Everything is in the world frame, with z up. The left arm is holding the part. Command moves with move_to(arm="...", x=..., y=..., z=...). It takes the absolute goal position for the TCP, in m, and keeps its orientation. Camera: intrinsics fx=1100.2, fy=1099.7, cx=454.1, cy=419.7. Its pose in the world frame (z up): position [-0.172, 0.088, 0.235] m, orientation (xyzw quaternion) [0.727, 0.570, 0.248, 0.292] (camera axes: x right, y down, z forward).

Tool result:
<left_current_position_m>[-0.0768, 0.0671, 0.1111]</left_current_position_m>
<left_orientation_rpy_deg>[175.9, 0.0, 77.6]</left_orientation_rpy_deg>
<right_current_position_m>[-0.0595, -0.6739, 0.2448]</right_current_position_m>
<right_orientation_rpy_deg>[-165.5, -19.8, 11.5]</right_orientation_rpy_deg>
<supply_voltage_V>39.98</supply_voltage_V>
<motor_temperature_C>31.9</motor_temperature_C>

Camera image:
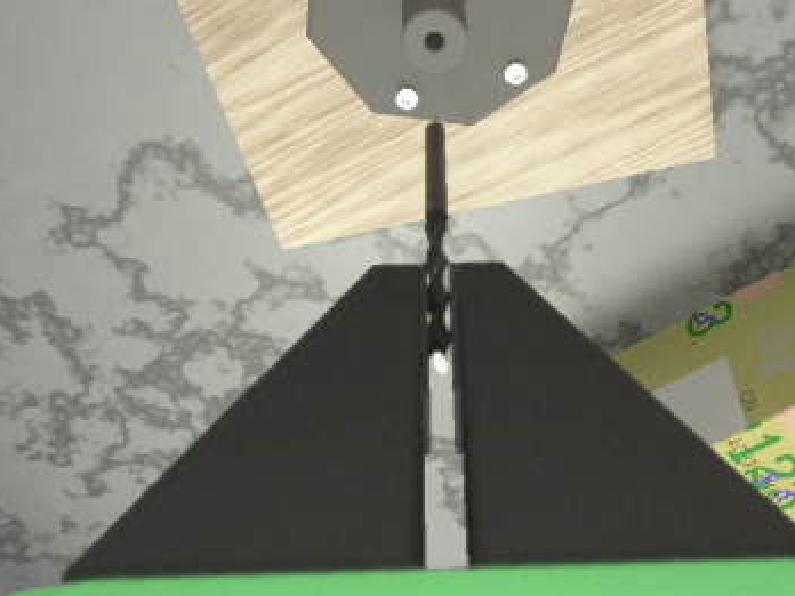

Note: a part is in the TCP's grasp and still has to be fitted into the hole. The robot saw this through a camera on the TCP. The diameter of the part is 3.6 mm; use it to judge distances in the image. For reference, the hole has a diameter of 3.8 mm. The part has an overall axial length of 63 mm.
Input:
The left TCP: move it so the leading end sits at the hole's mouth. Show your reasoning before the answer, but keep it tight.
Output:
Now at [-0.0768, 0.0671, 0.1111]
Move by [-0.0003, 0.0006, -0.0317]
x: -0.0768 - 0.0003 = -0.0771
y: 0.0671 + 0.0006 = 0.0677
z: 0.1111 - 0.0317 = 0.0794
Answer: move_to(arm="left", x=-0.0771, y=0.0677, z=0.0794)

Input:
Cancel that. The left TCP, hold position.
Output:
move_to(arm="left", x=-0.0768, y=0.0671, z=0.1111)
